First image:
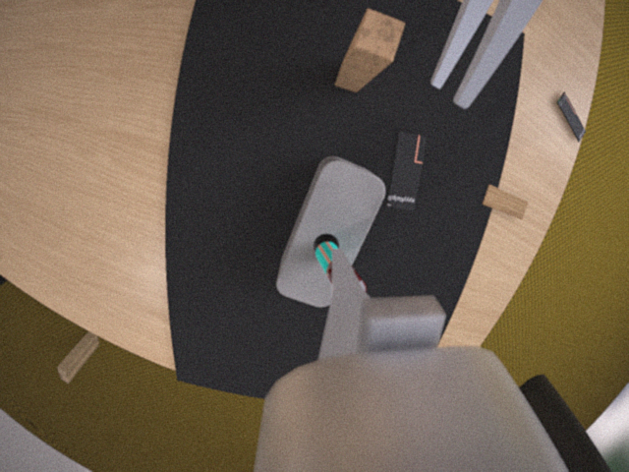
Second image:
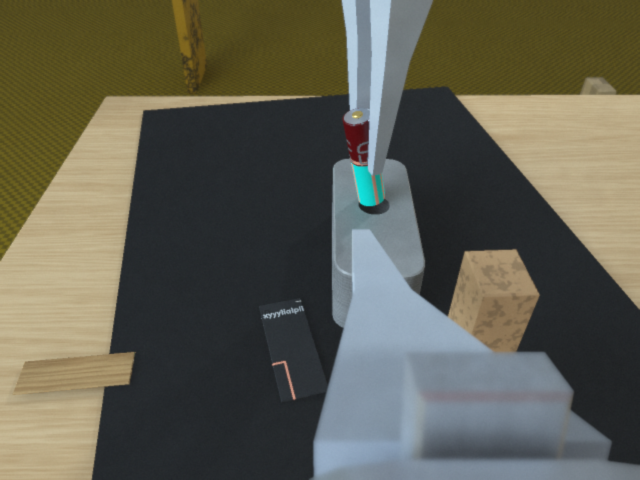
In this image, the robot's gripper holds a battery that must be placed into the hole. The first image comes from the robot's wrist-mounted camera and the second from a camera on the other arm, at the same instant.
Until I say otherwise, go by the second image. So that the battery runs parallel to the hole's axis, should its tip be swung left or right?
Left
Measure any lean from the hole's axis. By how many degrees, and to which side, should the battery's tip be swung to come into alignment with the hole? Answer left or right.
11 degrees, left
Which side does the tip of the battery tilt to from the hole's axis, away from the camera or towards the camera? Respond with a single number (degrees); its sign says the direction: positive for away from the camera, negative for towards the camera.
5
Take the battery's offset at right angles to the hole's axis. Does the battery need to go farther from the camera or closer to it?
Closer to the camera, by 2.8 mm.
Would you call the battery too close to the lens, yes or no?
No
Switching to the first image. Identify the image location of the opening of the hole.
(326, 245)
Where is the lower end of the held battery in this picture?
(326, 252)
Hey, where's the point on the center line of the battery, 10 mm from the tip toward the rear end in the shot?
(330, 258)
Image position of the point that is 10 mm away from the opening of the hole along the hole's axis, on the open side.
(326, 251)
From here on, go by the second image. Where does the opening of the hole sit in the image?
(374, 204)
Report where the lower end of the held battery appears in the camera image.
(371, 197)
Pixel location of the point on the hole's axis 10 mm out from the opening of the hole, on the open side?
(375, 189)
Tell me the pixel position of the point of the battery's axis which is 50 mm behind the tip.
(357, 115)
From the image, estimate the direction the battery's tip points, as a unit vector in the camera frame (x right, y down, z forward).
[0.20, 0.69, 0.69]
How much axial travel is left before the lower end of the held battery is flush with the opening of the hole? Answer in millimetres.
2.7 mm
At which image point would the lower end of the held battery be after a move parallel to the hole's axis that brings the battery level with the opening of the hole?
(371, 201)
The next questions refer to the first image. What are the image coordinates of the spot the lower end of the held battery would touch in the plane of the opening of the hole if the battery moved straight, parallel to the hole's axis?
(326, 250)
